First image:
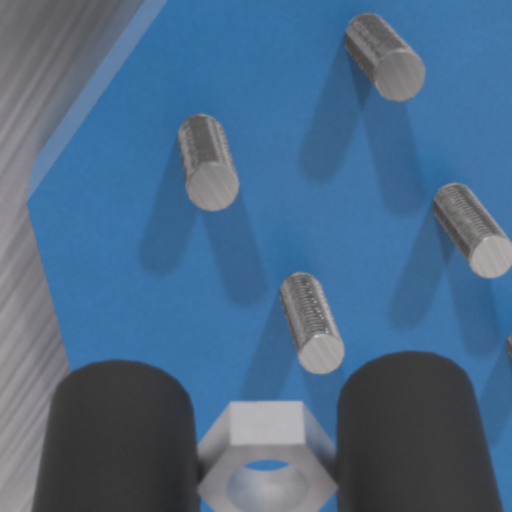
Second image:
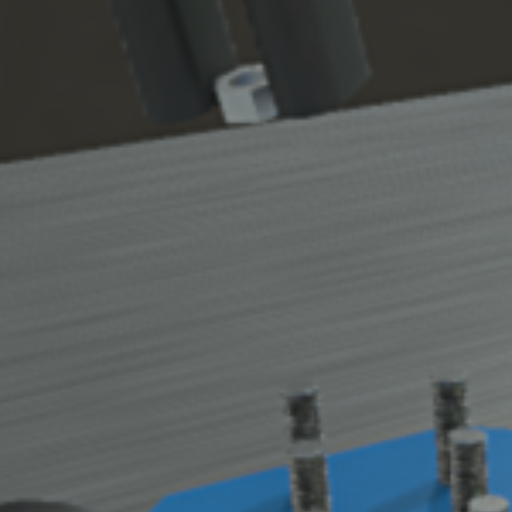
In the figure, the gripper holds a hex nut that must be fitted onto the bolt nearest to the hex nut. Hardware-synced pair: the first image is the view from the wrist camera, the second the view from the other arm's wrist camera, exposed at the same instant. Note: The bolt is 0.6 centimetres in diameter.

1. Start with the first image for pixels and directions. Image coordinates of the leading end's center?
(265, 443)
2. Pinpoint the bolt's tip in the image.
(213, 187)
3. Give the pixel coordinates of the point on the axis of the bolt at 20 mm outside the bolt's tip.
(229, 258)
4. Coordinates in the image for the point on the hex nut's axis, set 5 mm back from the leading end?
(267, 488)
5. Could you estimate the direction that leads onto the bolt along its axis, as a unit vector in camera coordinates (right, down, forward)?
[-0.19, -0.50, 0.84]
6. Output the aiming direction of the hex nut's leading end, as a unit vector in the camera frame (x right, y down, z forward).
[-0.08, -0.66, 0.74]
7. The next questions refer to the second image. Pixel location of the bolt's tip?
(299, 386)
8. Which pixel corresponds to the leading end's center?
(258, 110)
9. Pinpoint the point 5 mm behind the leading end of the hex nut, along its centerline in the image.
(249, 78)
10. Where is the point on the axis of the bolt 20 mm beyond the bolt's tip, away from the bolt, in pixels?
(288, 268)
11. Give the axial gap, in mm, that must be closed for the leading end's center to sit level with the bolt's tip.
46.1 mm
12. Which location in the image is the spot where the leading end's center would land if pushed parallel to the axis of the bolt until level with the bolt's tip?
(287, 397)
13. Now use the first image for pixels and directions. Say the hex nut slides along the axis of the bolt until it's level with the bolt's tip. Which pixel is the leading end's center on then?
(217, 228)
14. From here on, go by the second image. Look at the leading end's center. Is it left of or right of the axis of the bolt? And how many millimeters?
2.2 mm left
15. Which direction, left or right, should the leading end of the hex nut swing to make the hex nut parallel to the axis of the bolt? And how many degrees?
10 deg left
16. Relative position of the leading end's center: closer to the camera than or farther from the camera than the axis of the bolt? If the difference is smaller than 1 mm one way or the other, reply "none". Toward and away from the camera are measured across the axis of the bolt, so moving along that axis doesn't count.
Closer
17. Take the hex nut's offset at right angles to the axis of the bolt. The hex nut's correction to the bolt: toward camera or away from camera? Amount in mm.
Away from camera, 4.4 mm.
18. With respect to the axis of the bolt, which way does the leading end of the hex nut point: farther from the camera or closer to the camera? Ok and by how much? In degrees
7 deg farther
